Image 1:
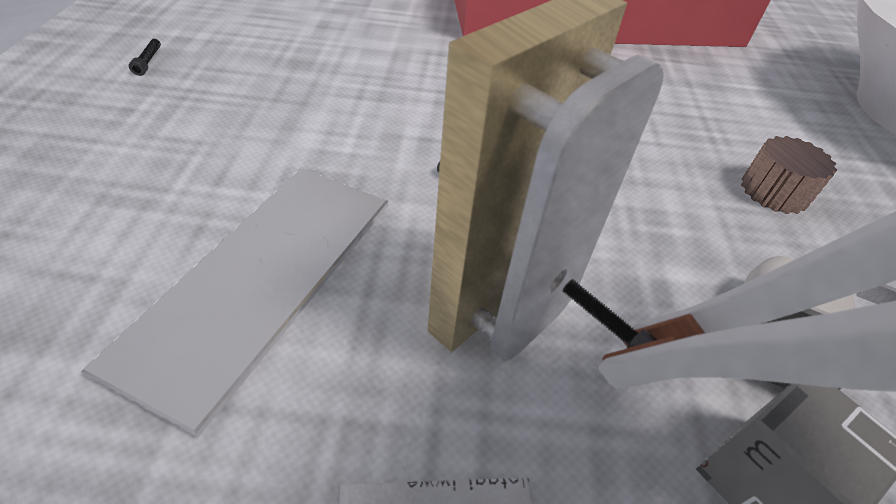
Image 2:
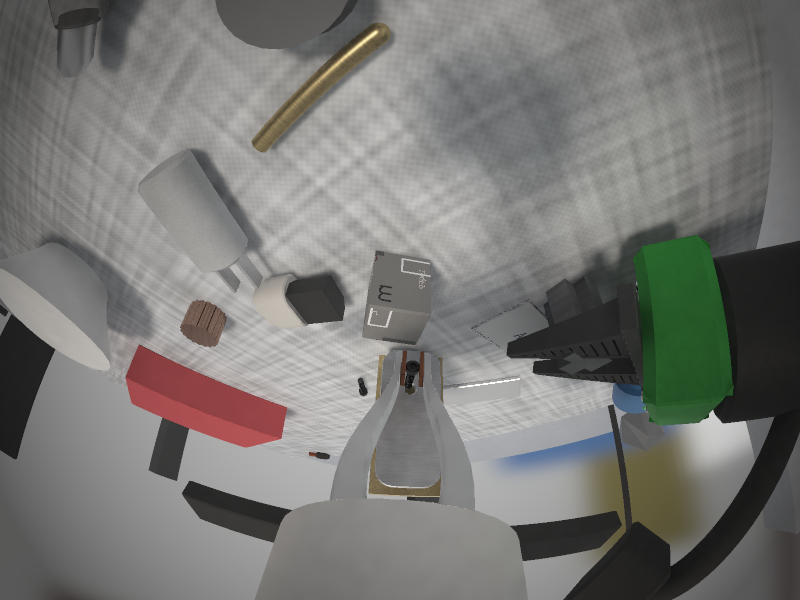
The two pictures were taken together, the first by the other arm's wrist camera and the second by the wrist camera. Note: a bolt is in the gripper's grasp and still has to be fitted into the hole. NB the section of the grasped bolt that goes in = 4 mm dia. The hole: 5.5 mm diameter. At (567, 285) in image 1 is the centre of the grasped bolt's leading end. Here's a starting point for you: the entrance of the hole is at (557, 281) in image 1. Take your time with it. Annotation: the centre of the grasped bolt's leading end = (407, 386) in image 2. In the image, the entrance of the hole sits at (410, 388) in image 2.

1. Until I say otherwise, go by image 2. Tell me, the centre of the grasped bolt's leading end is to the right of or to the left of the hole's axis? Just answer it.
Left

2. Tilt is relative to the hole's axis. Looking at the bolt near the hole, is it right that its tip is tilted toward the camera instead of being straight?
Yes

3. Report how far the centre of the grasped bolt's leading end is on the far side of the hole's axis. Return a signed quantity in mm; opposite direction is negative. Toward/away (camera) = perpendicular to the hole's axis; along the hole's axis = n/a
0.6

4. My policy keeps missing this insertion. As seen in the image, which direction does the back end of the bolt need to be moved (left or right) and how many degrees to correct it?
Left, 3 degrees

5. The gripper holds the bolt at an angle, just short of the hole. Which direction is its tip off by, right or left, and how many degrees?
Left, 3 degrees
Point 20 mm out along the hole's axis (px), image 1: (633, 336)
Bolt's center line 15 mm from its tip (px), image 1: (621, 328)
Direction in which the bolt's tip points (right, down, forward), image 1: [-0.66, -0.60, 0.45]
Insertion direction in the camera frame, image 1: [-0.71, -0.56, 0.43]
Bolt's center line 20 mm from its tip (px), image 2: (412, 368)
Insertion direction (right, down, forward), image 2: [-0.03, 0.62, 0.79]
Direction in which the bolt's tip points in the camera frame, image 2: [-0.08, 0.63, 0.77]
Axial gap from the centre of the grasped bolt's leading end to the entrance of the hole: 2.0 mm
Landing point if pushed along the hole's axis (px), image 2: (407, 387)
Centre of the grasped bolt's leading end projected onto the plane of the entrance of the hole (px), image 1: (560, 280)

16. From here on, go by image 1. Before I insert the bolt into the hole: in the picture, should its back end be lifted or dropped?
Lifted

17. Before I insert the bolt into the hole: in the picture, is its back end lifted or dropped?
Dropped
